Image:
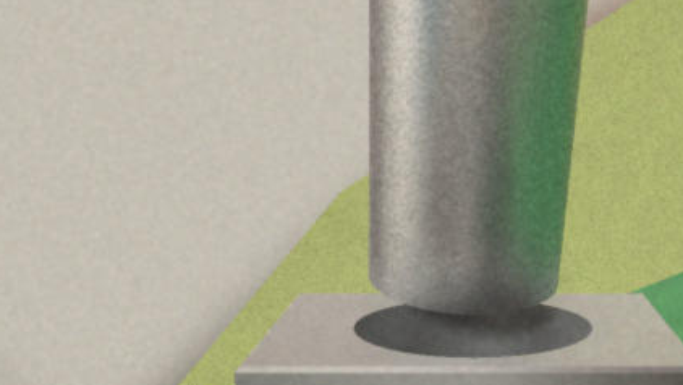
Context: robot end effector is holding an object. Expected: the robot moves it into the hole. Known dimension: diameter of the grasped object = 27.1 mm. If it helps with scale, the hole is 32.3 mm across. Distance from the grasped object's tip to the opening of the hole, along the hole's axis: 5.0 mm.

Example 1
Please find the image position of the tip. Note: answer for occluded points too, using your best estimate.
(463, 276)

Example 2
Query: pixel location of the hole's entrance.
(473, 324)

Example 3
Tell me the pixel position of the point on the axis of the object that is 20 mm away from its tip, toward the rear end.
(471, 135)

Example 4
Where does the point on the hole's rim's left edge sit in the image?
(354, 324)

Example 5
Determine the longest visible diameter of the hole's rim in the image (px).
239

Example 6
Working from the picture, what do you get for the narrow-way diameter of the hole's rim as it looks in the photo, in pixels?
59

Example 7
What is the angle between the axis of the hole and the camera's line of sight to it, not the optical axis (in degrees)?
76

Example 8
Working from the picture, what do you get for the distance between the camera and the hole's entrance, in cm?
12.7 cm

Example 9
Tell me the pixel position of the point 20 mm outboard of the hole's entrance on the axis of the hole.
(473, 174)

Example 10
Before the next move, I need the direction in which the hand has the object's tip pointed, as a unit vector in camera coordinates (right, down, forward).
[-0.05, 0.87, 0.48]

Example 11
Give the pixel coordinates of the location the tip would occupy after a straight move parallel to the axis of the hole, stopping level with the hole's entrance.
(463, 310)

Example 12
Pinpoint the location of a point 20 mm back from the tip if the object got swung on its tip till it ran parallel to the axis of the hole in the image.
(463, 131)

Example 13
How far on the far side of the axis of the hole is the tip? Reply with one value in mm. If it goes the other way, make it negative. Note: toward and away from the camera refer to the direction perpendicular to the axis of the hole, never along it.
8.5

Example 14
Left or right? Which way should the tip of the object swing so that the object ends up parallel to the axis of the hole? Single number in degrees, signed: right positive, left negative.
3

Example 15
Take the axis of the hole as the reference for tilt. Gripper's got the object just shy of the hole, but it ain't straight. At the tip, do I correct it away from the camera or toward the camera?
Toward
